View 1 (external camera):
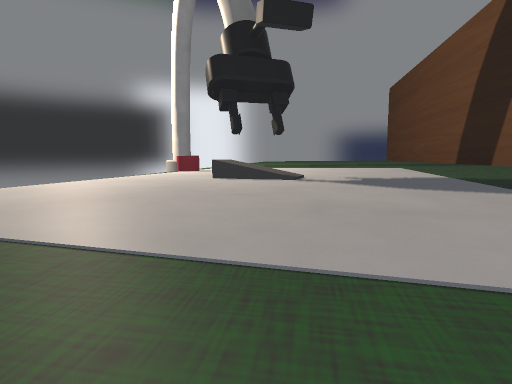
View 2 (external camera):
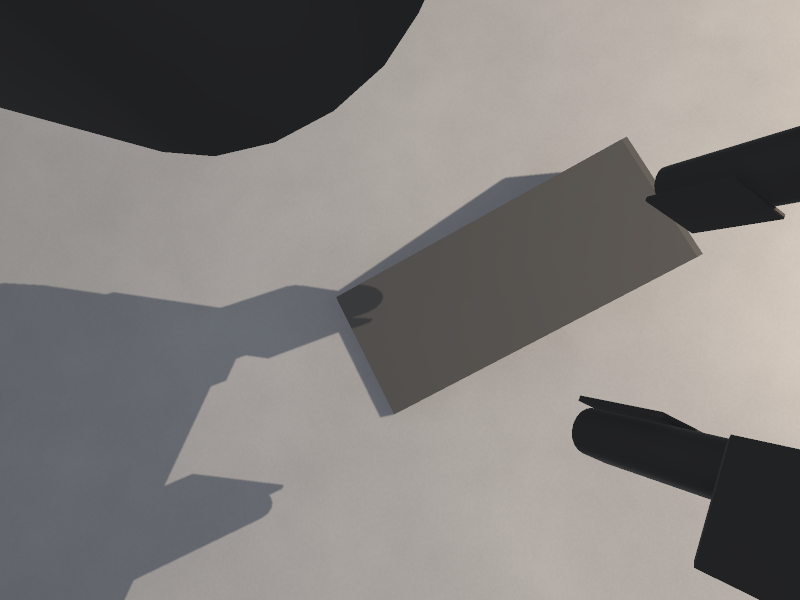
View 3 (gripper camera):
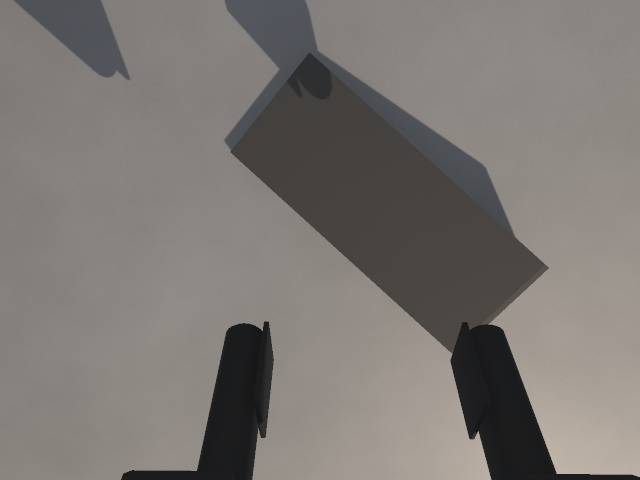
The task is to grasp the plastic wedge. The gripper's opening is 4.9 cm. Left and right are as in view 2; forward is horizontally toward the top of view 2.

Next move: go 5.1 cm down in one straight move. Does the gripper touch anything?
Yes.
